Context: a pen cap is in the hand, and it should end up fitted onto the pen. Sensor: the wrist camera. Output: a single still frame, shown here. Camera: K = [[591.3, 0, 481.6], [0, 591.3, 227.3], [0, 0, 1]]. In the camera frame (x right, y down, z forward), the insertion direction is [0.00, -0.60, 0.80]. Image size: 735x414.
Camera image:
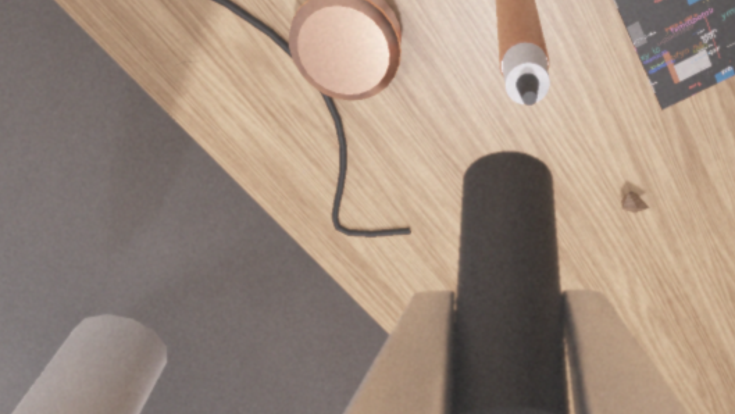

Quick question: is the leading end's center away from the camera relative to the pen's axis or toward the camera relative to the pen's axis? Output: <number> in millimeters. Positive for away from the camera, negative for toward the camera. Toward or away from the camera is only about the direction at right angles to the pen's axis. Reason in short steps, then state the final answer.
Leading end at (507, 182), pen at (529, 98)
Gap along the axis ≈ 42.4 mm
Pushed straight on, it lands at (502, 93)
Its miss has a component of 8.3 px toward the camera
Scale that way ≈ 3.55 px/mm
Offset = 8.3 / 3.55 = 2.3 mm
Answer: -2.3
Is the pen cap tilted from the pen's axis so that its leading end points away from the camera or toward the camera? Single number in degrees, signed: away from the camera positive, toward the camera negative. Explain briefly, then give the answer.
If it were straight, the pen cap would be seen about 33° from end-on
It's seen about 48° from end-on
Its rear end leans 48 - 33 = 15° away from the camera, so its leading end points toward the camera
Answer: -15
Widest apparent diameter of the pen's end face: 15 px
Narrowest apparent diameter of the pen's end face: 14 px
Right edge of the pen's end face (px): (537, 97)
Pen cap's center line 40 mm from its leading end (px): (509, 365)
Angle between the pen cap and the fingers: 13 degrees
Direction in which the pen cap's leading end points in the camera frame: [0.02, -0.79, 0.62]
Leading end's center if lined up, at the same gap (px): (543, 187)
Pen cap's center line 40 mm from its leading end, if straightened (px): (517, 327)
